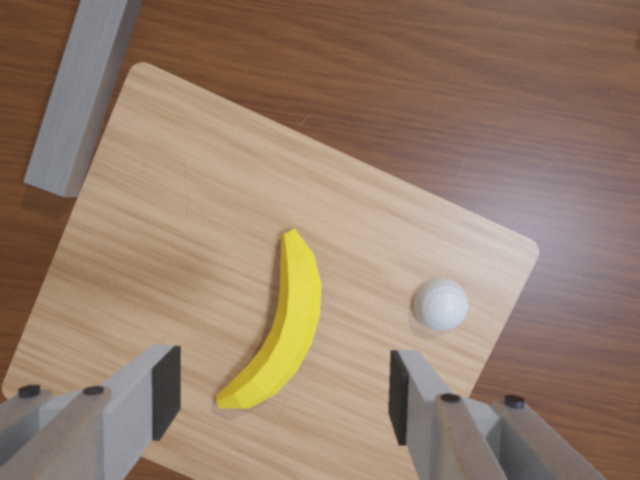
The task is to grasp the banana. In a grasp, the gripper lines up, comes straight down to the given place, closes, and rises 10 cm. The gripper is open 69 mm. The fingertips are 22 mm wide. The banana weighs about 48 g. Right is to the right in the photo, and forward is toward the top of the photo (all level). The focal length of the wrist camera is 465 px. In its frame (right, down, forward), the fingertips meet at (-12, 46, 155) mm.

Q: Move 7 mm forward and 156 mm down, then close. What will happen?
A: It's held firmly, and lifts cleanly.

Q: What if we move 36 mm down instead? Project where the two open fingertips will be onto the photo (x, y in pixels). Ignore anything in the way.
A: (207, 343) and (375, 346)

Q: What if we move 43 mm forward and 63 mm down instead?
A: (219, 233) and (369, 237)

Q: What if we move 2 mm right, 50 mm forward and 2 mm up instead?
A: (180, 226) and (397, 231)
